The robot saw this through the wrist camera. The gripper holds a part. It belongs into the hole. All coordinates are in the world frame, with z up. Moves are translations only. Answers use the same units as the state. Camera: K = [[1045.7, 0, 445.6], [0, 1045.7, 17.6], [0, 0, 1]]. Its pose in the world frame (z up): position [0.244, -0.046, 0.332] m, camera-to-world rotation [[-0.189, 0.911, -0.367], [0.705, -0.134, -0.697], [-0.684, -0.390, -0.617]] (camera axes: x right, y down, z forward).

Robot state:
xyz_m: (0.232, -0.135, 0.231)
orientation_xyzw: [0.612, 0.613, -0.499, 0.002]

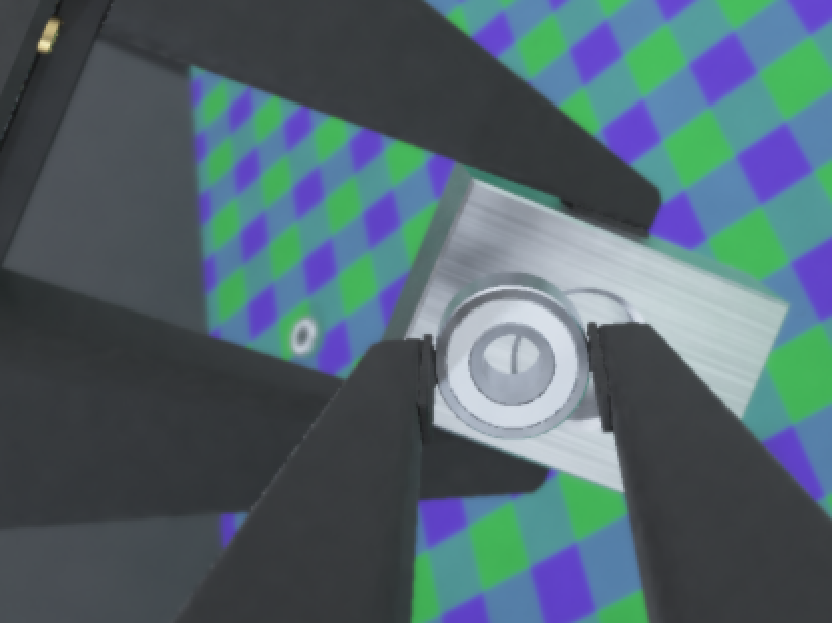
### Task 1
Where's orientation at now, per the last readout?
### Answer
[0.612, 0.613, -0.499, 0.002]
